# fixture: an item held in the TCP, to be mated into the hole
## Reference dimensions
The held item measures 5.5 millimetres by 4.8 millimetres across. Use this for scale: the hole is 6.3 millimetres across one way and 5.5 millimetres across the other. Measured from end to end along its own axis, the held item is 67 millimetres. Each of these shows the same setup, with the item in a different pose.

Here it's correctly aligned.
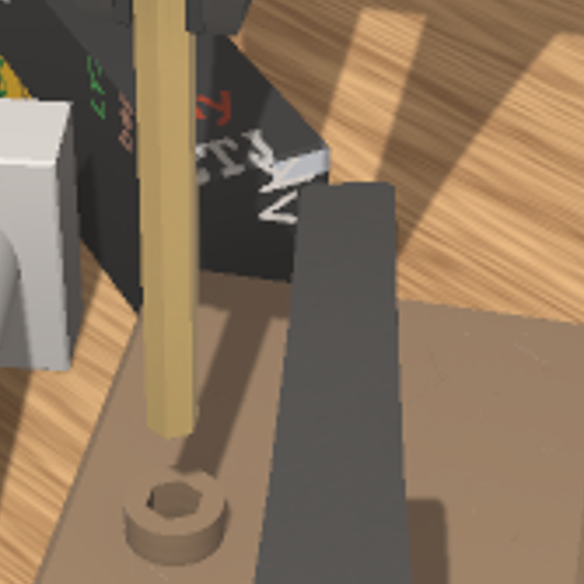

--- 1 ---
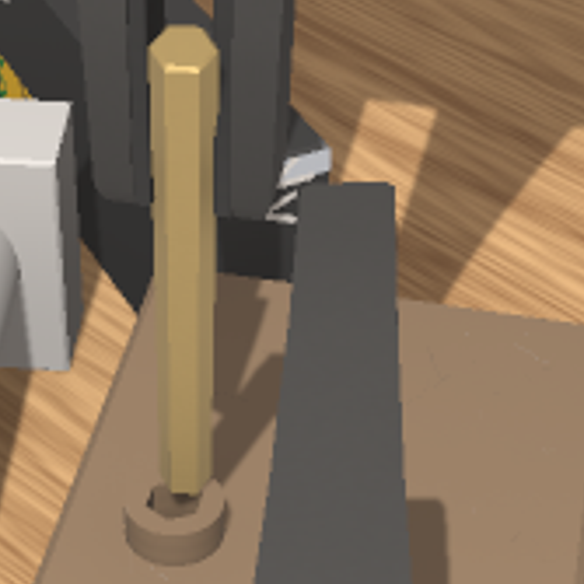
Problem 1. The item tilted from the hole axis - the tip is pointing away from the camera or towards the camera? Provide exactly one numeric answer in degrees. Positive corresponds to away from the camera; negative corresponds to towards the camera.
16
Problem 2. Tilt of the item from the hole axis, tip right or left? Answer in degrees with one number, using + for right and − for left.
0
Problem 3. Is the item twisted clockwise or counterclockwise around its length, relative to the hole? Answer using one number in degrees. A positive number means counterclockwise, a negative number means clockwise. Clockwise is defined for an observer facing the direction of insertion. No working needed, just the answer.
-20
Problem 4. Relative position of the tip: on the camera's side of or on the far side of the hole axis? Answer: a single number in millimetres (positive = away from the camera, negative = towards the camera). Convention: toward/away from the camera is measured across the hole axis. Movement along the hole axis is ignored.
2.9
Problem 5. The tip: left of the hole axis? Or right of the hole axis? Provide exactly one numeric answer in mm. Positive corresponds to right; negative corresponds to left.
1.2
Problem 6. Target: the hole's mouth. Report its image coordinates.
(174,499)
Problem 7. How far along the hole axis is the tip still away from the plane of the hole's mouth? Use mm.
0.7 mm

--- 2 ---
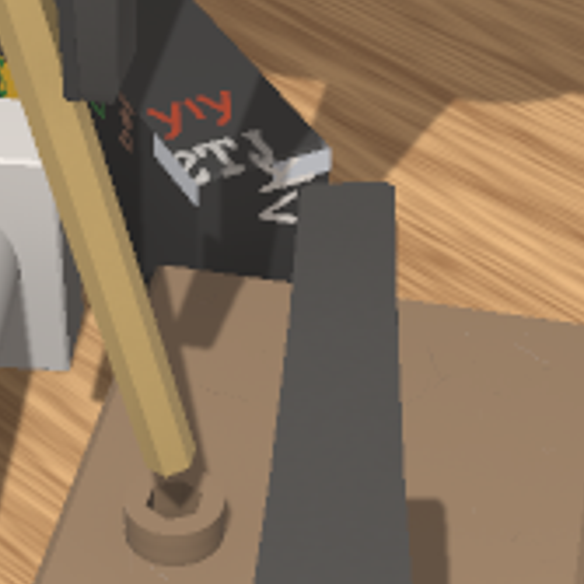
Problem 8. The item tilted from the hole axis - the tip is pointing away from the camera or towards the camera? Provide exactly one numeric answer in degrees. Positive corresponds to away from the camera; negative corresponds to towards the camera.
1
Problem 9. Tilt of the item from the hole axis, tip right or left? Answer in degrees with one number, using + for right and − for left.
12
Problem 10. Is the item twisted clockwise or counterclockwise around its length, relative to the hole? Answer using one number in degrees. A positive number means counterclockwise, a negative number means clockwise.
0
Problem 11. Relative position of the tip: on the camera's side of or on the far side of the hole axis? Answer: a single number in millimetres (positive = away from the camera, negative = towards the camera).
-0.3
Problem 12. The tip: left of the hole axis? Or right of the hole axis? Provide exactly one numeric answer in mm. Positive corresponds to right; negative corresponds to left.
-0.2
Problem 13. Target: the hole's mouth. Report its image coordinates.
(174,499)
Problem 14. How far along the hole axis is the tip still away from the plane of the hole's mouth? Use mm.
6.0 mm

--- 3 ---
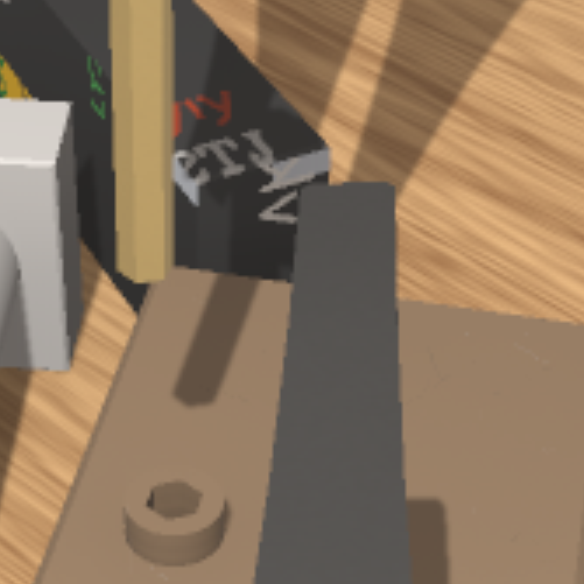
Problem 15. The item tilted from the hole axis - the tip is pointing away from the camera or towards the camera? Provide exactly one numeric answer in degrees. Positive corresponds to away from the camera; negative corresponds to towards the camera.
-1
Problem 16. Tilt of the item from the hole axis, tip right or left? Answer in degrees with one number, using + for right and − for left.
-1
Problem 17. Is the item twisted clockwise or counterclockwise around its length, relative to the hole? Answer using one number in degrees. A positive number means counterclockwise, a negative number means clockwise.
-5
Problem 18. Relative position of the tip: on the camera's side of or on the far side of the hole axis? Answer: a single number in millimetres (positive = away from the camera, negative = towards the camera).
2.6
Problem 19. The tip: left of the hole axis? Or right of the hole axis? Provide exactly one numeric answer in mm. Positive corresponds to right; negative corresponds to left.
-2.4
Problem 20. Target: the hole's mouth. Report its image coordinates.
(174,499)
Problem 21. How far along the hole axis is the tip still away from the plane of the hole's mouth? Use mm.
29.0 mm

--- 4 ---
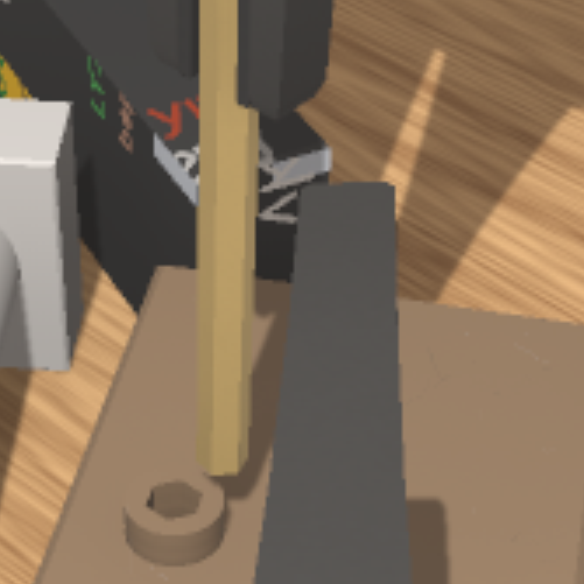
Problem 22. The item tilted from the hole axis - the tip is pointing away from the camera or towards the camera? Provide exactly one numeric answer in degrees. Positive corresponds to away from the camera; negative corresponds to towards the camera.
1
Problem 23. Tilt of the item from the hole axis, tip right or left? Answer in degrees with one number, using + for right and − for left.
-1
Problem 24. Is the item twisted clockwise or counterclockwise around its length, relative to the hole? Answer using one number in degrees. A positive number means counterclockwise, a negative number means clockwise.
-12
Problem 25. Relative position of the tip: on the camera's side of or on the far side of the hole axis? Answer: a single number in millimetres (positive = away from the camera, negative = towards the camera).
2.4
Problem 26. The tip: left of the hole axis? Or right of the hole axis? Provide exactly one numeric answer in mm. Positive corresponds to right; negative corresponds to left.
5.2
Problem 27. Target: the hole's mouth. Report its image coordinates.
(174,499)
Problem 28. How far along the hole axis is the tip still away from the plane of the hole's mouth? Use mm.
3.4 mm
